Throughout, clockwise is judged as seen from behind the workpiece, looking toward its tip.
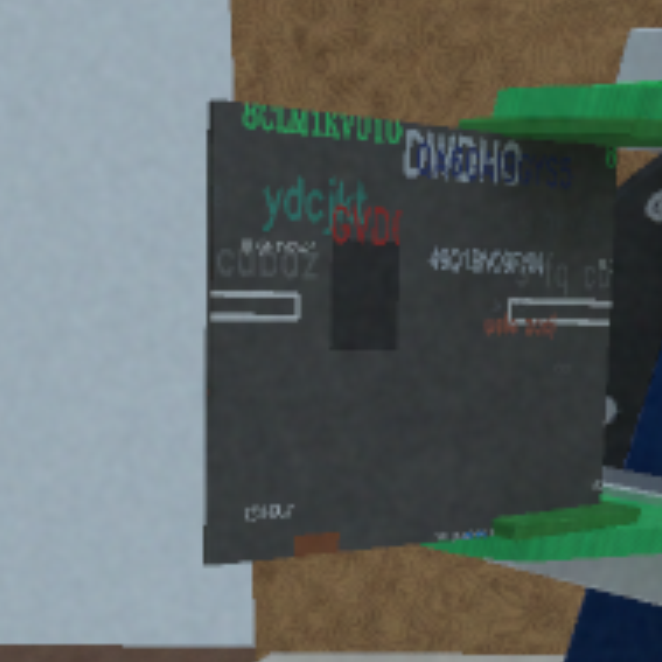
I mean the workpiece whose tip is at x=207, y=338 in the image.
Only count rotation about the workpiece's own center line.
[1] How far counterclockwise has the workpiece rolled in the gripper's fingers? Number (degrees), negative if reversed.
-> -13.7
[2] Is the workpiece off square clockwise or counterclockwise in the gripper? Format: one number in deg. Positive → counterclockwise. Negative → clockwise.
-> -13.7
